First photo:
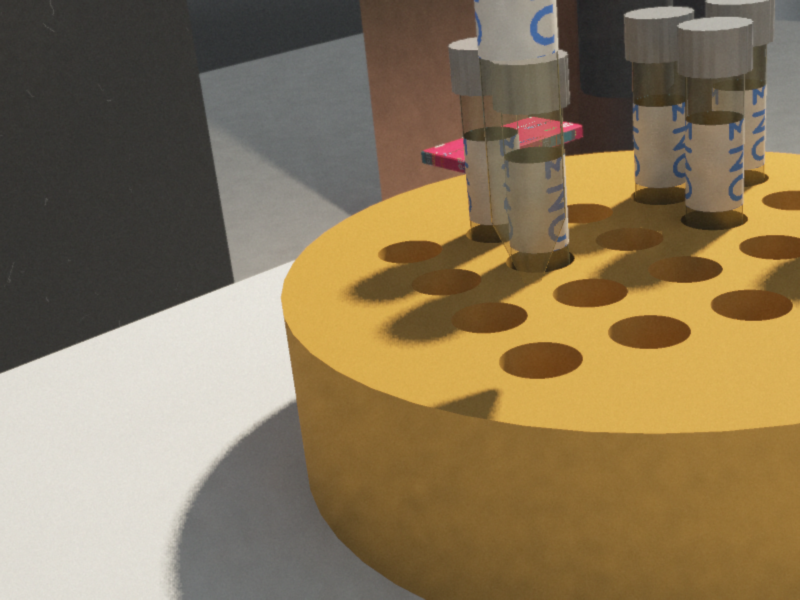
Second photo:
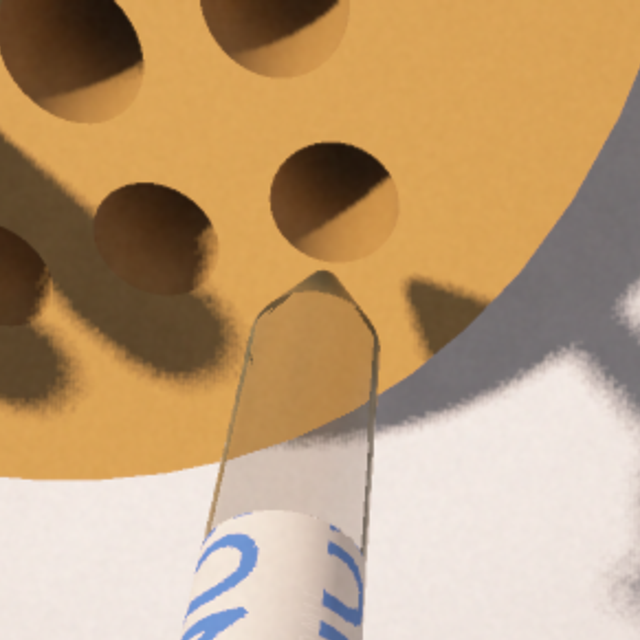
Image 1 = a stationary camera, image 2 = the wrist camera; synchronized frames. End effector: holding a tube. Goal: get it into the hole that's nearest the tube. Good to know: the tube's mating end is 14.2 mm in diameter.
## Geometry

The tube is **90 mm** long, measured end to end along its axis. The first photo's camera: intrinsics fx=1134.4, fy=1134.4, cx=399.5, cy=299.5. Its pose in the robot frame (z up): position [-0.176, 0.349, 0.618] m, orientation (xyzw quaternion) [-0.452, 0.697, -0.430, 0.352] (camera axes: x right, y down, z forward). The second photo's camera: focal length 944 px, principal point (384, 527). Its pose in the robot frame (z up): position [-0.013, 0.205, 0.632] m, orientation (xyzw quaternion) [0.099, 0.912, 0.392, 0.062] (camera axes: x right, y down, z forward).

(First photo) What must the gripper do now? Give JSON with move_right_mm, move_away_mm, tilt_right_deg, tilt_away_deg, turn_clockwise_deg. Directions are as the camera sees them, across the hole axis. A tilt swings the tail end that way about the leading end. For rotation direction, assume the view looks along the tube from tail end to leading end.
{"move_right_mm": 0.7, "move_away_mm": 0.1, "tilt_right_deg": 0, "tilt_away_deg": 0, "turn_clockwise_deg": 0}
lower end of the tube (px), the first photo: (532, 280)
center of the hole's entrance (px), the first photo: (540, 359)
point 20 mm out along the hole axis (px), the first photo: (535, 267)
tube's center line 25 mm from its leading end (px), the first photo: (524, 156)
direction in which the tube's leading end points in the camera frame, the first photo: [0.10, 0.92, 0.38]
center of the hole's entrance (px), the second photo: (334, 205)
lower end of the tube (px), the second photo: (323, 283)
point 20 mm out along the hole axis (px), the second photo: (321, 290)
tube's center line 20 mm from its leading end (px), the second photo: (308, 389)
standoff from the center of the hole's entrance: 17.3 mm
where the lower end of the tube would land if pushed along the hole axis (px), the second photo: (334, 210)
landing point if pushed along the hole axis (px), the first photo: (537, 360)
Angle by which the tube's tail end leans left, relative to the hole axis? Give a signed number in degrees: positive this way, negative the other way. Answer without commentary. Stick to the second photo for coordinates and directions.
0
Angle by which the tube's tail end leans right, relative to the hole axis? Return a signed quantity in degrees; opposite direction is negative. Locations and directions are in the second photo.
0
